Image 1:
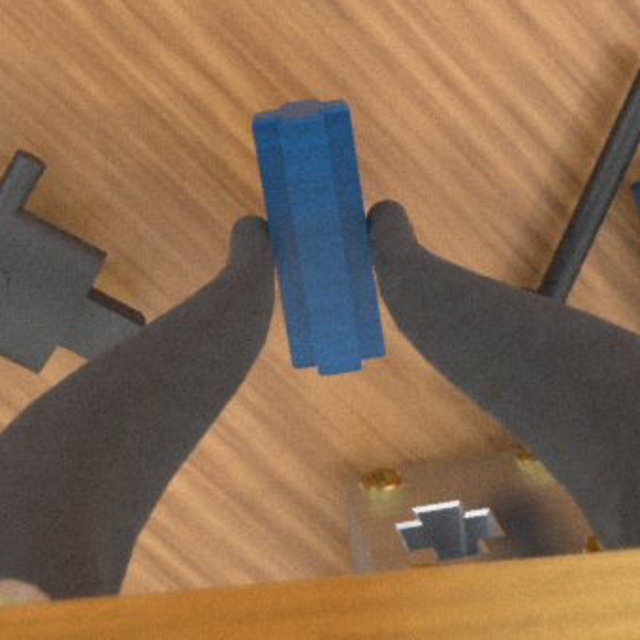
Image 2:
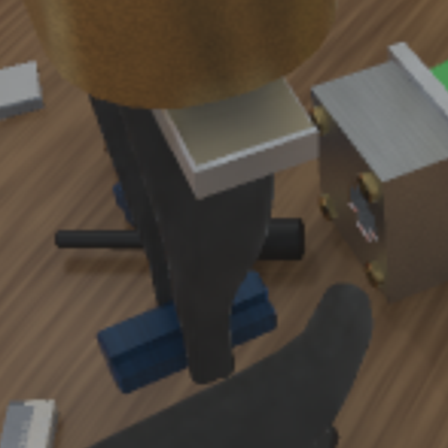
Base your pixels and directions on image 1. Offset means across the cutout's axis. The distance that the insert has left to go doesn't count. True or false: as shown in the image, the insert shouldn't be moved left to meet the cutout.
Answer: True
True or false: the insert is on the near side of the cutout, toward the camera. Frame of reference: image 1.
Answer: True
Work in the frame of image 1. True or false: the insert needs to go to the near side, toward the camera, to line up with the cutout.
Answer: False
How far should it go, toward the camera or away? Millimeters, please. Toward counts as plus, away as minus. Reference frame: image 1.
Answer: -2 mm
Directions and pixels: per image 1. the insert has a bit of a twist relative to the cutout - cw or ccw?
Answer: cw
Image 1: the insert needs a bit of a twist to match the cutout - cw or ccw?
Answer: ccw
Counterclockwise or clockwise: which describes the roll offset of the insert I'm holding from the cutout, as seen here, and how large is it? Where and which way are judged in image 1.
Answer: Clockwise, 7.7°.
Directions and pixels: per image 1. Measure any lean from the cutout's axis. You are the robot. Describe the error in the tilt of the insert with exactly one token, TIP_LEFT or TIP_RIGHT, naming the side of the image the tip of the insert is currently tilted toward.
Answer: TIP_RIGHT
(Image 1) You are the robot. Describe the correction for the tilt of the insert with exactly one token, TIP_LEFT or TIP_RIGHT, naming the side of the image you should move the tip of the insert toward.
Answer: TIP_LEFT
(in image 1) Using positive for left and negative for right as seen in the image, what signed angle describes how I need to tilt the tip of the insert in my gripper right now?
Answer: 2.3°
